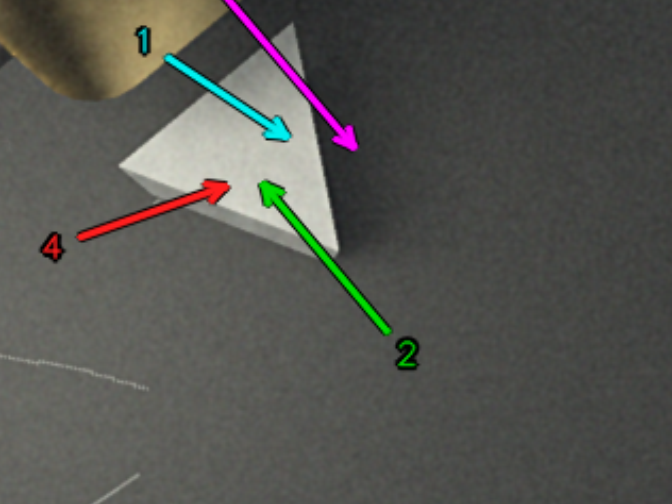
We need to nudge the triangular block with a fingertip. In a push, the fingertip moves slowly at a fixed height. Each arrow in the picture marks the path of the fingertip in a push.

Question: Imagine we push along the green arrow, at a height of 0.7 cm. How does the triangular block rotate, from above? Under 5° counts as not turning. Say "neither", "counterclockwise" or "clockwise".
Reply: neither
